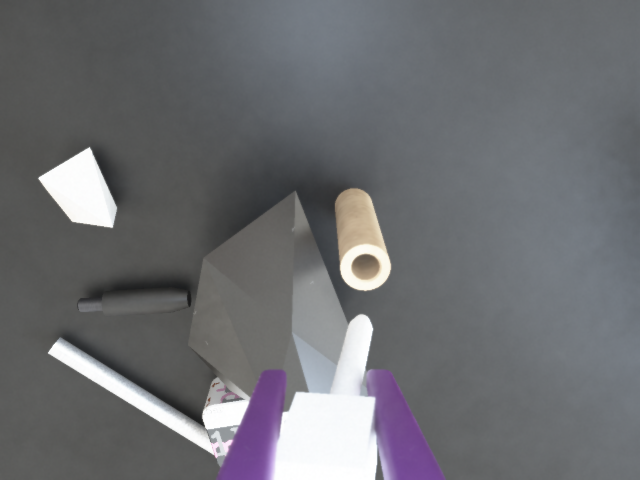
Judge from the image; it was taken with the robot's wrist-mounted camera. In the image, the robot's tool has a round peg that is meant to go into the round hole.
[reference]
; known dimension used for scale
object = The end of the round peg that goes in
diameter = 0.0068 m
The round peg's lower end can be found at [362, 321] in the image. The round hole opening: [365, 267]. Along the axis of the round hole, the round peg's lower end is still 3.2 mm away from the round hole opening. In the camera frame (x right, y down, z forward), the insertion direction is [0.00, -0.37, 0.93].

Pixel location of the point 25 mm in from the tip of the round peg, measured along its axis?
[350, 369]

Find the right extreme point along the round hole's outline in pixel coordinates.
[379, 265]

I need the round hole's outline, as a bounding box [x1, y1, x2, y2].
[351, 254, 379, 280]

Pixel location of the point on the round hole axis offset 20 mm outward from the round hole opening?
[371, 299]

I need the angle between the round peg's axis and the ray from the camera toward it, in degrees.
29.7

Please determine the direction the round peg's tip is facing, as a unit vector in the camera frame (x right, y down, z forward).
[0.19, -0.37, 0.91]

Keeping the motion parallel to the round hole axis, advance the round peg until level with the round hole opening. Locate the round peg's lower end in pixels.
[361, 316]

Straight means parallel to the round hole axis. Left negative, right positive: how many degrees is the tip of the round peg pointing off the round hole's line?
10.6°

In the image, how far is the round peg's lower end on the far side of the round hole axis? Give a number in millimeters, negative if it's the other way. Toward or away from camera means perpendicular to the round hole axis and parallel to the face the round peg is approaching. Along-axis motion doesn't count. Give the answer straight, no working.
15.1

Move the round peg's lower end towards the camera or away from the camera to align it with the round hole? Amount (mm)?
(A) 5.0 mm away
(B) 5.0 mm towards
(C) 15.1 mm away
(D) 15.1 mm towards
D
